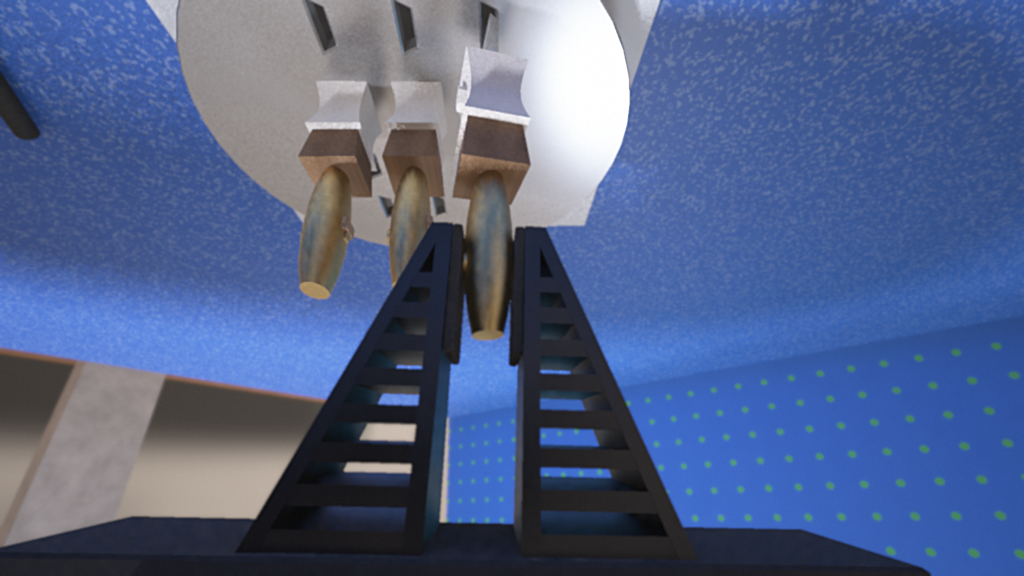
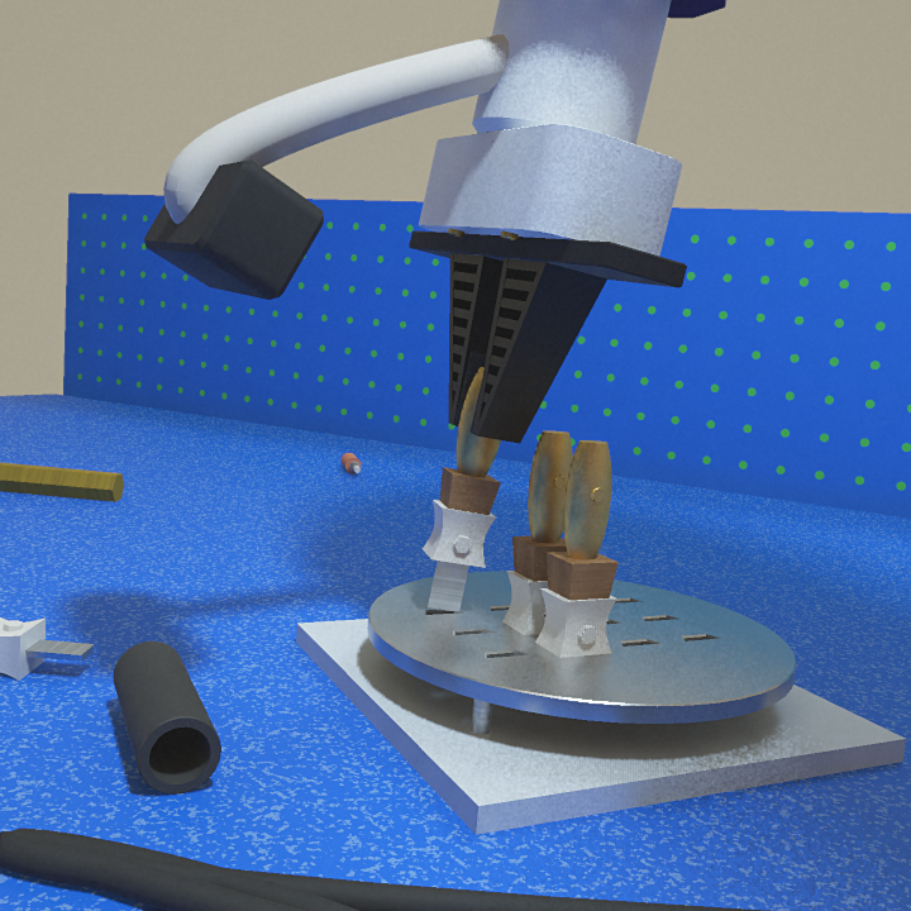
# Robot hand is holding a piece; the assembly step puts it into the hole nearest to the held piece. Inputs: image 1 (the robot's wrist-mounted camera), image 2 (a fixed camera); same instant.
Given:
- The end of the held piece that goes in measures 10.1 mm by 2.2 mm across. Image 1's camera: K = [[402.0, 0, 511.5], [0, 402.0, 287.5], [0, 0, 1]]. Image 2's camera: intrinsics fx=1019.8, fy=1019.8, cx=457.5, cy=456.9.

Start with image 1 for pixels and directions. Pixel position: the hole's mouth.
(488, 30)
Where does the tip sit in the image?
(490, 33)
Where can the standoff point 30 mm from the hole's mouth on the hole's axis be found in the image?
(491, 117)
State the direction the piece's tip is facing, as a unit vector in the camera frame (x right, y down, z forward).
[-0.01, -0.94, 0.34]
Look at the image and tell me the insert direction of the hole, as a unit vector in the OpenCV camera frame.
[-0.04, -0.89, 0.45]
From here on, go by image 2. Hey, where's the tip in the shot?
(442, 608)
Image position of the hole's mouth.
(442, 611)
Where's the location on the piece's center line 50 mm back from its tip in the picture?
(477, 447)
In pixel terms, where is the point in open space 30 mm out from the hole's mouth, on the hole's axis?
(450, 514)
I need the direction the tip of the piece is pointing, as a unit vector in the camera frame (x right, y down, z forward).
[-0.21, 0.97, 0.10]
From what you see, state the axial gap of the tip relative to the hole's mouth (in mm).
0.8 mm
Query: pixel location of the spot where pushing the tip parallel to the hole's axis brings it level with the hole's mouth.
(442, 611)
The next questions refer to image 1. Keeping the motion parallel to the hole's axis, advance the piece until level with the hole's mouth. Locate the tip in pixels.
(490, 31)
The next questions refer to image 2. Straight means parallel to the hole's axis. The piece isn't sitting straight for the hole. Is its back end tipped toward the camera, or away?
Away
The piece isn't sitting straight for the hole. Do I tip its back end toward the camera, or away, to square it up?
Toward
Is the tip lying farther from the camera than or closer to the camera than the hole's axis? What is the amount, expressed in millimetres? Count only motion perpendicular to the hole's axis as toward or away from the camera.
Farther, 0.5 mm
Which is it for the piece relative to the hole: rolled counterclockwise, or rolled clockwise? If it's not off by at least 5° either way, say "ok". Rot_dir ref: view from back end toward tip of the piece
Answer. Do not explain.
Clockwise
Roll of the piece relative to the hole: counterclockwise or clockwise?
Clockwise
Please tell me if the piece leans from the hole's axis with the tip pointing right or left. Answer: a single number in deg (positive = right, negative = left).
-7
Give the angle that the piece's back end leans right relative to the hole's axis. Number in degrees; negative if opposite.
7
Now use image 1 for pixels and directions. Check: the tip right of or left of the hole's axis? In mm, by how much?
Right, 0.4 mm
